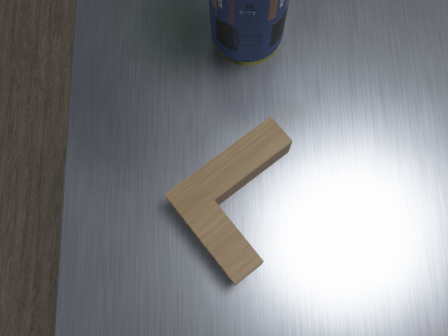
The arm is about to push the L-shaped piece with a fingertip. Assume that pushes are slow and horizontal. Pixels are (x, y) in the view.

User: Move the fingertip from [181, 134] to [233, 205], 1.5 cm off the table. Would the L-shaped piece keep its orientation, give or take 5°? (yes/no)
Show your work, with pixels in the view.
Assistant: In the view, it goes mostly down.
The center of mass is at [227, 197].
The push's line passes through the center of mass.
Pushing down, through the center of mass, slides it with almost no turn.
Answer: yes
